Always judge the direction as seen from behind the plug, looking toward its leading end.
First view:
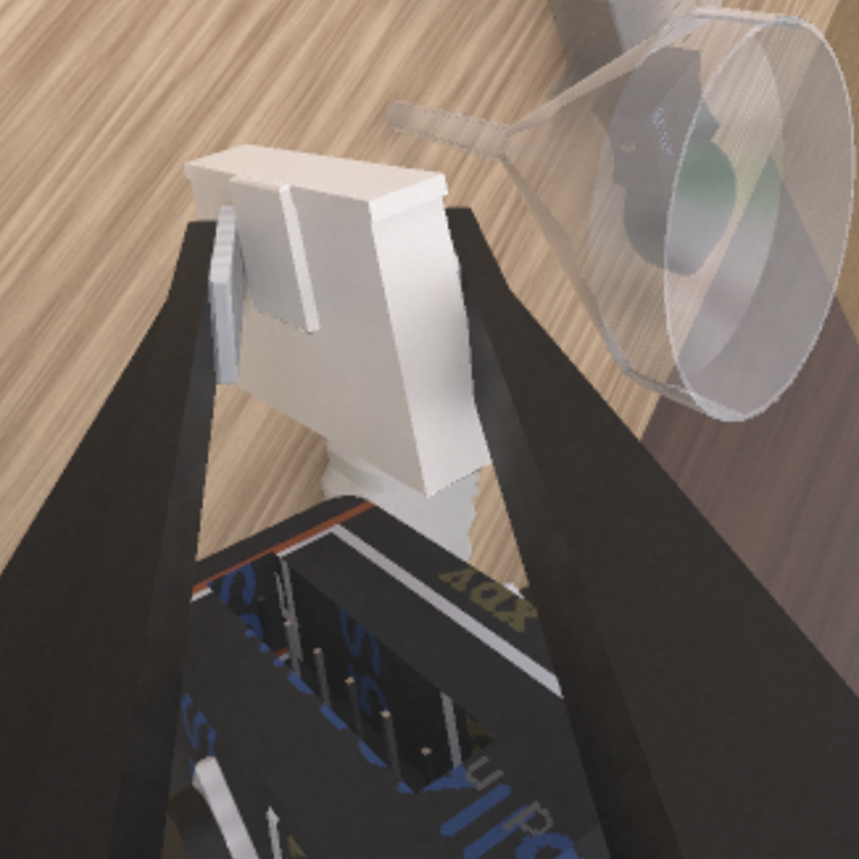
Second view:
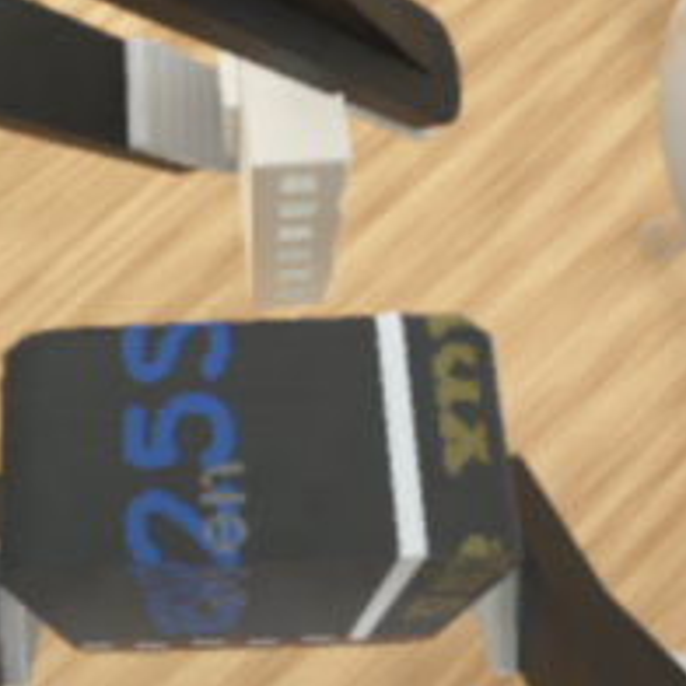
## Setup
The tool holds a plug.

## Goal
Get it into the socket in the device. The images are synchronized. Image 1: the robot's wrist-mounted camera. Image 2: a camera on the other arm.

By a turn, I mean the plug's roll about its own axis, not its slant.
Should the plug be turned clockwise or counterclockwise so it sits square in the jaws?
clockwise

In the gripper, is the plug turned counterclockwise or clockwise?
counterclockwise
